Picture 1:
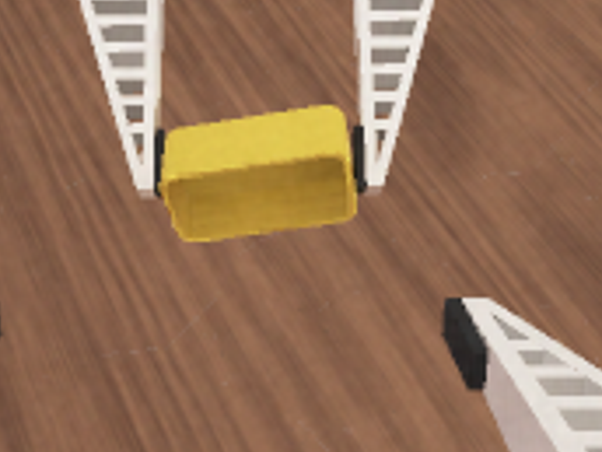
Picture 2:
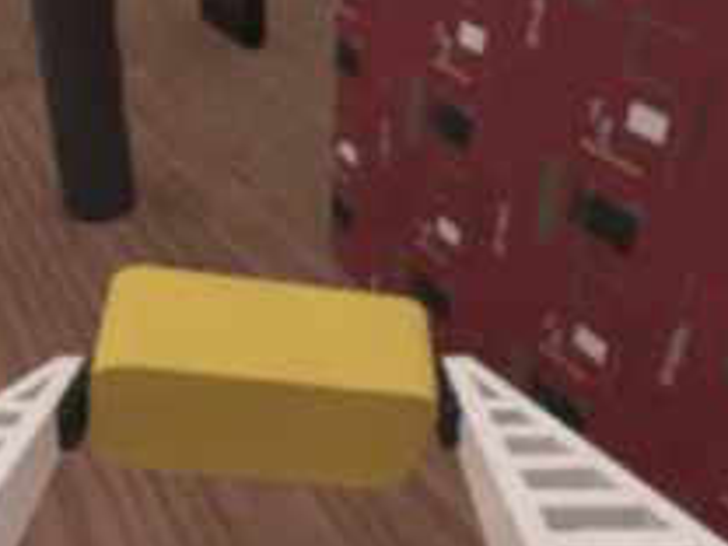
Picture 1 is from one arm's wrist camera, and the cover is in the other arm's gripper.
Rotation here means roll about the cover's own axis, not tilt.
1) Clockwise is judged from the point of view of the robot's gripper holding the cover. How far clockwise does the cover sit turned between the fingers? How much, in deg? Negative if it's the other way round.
10

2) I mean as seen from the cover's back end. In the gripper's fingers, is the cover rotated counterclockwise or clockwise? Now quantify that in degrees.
10 degrees clockwise

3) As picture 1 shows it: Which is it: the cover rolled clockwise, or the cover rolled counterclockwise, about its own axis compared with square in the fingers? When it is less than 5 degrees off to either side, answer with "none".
Counterclockwise
